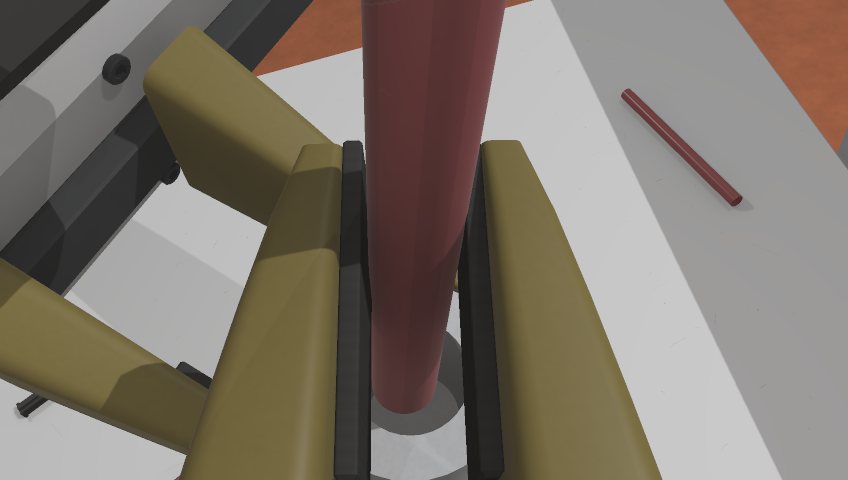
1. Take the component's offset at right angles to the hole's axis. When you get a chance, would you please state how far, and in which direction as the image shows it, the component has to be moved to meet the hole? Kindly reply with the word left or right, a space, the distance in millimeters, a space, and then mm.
right 0.9 mm

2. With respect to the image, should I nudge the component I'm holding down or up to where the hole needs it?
up

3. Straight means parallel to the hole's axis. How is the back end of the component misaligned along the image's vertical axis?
Tilted up

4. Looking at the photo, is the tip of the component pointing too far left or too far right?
It's pointing too far left.

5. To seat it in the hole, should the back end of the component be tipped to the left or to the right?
left

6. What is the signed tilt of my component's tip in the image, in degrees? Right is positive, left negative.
-3°
